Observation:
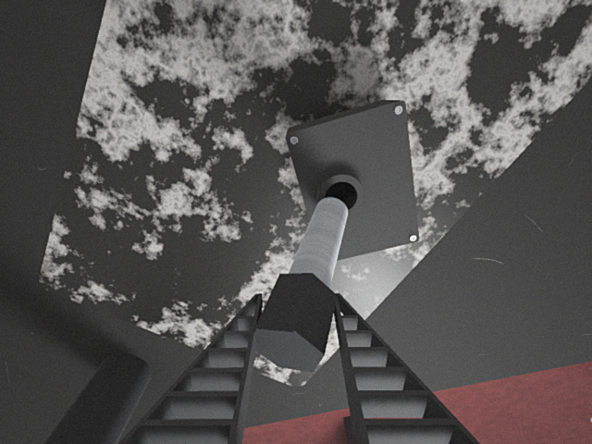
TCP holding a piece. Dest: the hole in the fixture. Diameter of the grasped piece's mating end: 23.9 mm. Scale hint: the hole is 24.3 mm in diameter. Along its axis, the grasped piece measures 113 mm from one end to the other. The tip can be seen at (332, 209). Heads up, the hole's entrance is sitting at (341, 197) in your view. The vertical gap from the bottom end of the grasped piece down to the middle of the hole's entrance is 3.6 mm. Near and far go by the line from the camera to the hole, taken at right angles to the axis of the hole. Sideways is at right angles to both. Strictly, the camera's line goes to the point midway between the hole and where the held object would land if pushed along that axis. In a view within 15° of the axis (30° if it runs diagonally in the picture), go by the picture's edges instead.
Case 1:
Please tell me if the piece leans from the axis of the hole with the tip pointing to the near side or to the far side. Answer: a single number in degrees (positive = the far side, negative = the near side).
-4.7

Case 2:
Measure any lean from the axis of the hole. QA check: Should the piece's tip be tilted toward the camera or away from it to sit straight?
The tip should be tilted 4.7° away from the camera.

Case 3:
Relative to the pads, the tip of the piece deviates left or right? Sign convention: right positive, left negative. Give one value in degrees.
+16.4

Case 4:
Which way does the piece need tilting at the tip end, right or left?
Left

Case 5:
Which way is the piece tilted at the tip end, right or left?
Right

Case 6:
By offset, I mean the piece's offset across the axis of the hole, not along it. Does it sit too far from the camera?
Yes.

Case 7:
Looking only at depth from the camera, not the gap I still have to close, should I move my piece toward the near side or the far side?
Toward the near side.

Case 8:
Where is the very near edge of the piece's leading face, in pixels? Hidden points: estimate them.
(327, 198)

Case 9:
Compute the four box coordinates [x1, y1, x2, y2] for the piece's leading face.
[319, 198, 345, 220]

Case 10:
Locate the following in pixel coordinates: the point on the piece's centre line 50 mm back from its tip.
(317, 254)

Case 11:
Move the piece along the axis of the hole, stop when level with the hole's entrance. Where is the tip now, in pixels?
(331, 208)

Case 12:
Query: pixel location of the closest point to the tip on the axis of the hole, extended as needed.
(341, 198)
